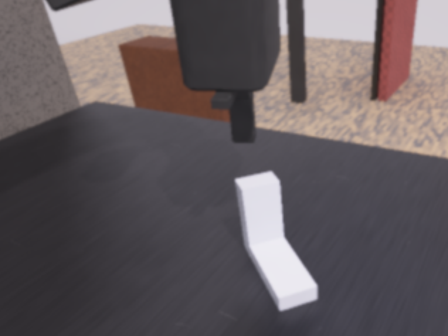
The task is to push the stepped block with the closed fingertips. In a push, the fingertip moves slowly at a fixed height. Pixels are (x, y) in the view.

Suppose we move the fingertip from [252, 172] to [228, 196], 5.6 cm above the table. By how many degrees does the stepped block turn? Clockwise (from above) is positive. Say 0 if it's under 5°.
-27
